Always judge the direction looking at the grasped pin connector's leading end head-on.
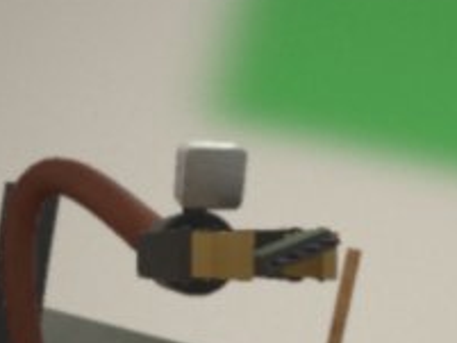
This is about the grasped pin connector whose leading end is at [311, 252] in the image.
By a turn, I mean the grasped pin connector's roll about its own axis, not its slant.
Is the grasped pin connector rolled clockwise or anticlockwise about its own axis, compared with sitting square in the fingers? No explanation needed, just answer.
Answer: Anticlockwise
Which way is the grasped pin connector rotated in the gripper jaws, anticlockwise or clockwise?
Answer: Anticlockwise
